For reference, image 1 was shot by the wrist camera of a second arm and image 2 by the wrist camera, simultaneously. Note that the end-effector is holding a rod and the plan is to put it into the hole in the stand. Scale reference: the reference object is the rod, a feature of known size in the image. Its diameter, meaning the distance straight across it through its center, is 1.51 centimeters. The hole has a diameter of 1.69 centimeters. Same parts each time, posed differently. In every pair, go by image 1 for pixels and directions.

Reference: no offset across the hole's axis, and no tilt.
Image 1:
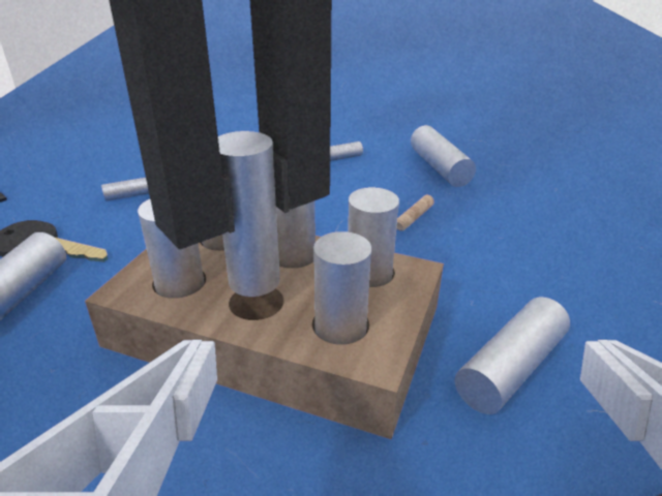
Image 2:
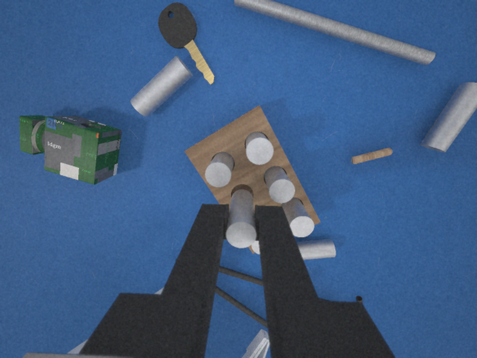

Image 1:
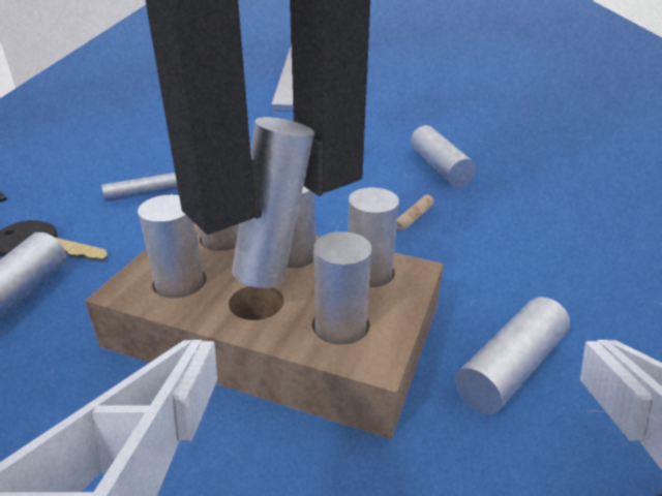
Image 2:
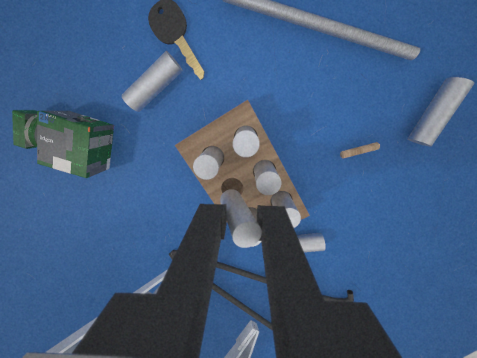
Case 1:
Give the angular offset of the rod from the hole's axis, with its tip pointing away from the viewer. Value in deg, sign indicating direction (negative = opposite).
-7
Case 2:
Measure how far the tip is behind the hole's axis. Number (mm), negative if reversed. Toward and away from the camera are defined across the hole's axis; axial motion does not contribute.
-3

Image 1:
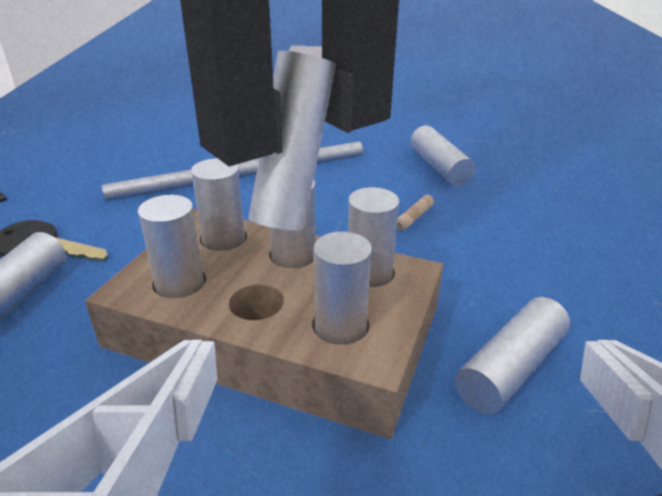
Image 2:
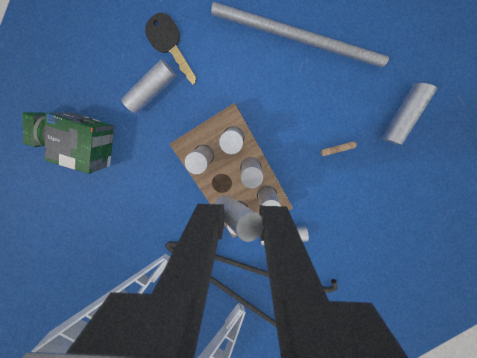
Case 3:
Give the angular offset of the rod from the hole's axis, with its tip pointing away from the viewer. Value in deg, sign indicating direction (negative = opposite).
-21
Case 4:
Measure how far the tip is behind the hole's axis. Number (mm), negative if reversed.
-3

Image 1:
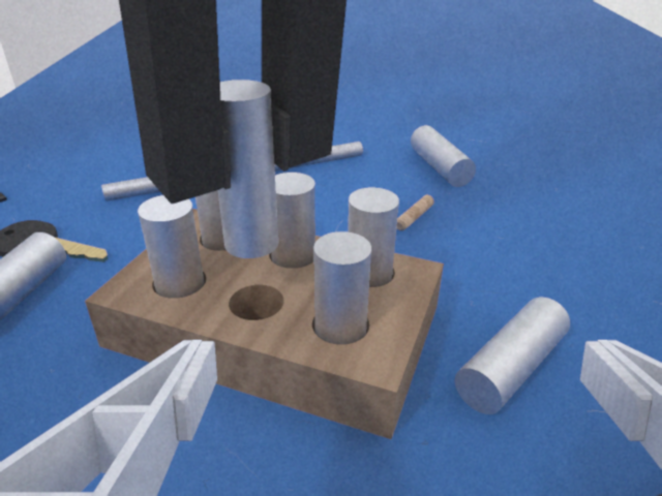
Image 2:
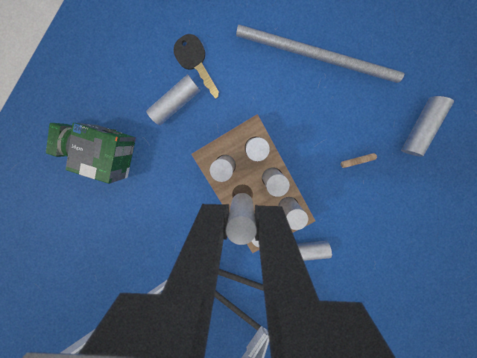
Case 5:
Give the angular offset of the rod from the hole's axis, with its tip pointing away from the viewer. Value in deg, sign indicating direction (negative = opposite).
0
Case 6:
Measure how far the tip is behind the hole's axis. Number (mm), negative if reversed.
0
